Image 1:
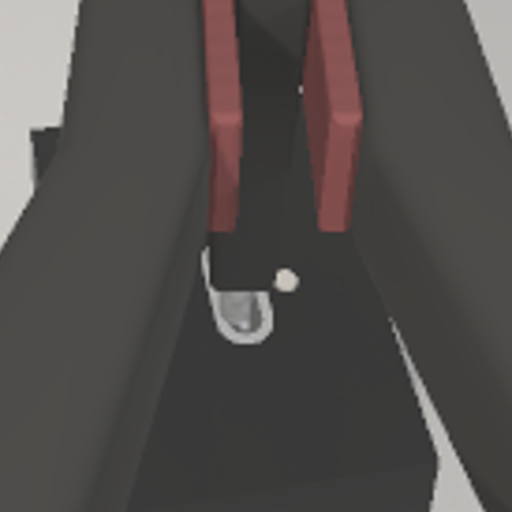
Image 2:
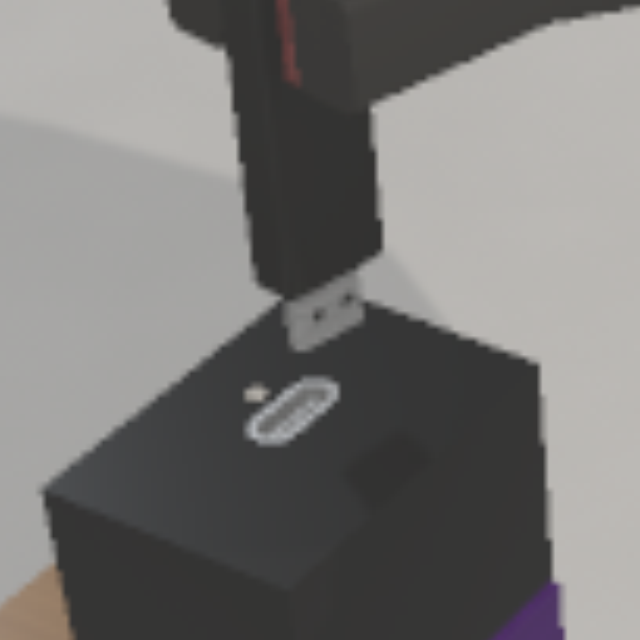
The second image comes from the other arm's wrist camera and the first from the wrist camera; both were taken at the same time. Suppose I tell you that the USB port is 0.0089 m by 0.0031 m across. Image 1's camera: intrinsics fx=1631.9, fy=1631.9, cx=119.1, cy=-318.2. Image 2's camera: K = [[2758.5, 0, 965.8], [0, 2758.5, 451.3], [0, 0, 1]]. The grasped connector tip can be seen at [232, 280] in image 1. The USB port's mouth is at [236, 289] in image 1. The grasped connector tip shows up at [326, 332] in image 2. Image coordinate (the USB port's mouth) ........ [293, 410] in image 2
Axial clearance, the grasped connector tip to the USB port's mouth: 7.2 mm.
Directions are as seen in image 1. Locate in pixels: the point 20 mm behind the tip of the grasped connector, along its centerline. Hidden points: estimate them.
[248, 124]
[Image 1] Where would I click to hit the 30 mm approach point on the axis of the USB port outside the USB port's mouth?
[252, 47]
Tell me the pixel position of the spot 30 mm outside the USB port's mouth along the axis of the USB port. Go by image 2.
[256, 141]
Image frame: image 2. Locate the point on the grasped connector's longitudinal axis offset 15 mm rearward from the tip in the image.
[312, 194]
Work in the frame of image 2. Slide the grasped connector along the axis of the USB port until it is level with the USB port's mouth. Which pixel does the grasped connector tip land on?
[334, 393]
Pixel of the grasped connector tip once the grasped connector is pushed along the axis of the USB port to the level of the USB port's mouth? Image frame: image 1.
[229, 333]
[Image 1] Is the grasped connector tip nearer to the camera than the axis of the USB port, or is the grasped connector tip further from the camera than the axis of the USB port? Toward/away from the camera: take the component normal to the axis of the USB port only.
Nearer
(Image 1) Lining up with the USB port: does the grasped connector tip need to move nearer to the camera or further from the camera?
Further
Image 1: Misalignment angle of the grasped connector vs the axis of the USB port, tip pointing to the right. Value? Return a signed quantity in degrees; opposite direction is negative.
-1.5
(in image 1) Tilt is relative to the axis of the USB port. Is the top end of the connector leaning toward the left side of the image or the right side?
Right side
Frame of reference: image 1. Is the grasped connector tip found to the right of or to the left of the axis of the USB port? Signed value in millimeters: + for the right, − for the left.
-0.4
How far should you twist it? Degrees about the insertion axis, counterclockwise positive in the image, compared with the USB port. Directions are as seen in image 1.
+9.7
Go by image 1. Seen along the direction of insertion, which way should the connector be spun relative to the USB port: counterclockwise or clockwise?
It should be spun counterclockwise.
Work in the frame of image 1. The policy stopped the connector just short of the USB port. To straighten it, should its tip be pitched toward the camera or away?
Its tip should be pitched toward the camera.
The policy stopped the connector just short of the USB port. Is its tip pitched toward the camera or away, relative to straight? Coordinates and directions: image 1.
Its tip is pitched away from the camera.
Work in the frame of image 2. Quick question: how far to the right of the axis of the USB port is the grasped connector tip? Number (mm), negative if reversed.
4.0
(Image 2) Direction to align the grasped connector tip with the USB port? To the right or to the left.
Left
